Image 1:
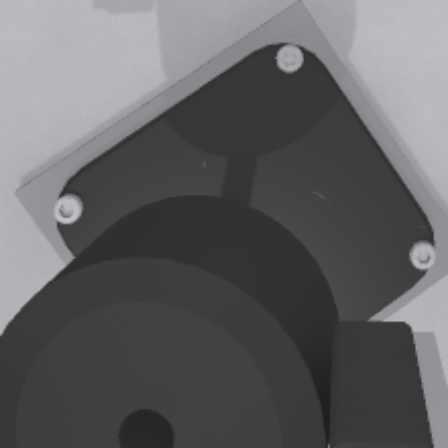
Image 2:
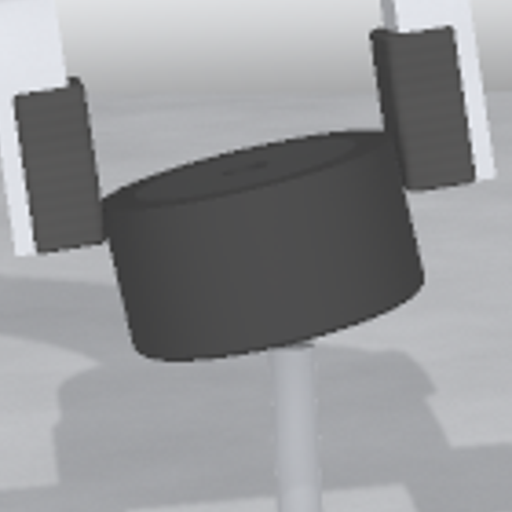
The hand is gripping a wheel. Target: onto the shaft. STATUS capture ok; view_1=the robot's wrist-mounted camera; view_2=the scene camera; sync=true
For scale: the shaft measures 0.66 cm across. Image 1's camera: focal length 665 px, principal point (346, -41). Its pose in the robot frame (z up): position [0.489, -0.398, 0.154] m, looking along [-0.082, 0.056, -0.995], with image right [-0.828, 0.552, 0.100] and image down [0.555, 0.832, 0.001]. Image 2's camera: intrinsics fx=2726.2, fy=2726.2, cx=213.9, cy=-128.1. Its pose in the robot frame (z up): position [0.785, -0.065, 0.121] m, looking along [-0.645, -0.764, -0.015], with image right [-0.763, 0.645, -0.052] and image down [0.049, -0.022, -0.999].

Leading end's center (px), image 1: (201, 334)
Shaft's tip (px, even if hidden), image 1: (213, 317)
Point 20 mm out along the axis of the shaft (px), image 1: (198, 401)
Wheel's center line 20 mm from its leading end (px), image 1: (151, 427)
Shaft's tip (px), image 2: (291, 345)
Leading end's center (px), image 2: (280, 316)
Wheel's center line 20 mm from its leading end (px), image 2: (248, 180)
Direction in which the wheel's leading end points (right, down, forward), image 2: [0.23, 0.97, 0.03]
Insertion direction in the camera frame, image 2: [0.05, 1.00, 0.01]
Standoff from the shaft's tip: 4.3 mm
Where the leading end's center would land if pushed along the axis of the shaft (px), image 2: (281, 346)
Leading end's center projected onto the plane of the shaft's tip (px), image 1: (204, 319)

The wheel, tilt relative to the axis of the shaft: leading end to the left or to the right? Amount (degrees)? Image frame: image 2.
Right, 10.3°

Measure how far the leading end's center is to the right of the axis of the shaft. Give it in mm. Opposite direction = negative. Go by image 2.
-1.4

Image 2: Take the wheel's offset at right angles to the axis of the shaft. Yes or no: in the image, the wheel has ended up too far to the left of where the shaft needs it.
Yes

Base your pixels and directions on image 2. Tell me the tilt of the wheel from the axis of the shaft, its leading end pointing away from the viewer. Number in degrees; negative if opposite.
1.2
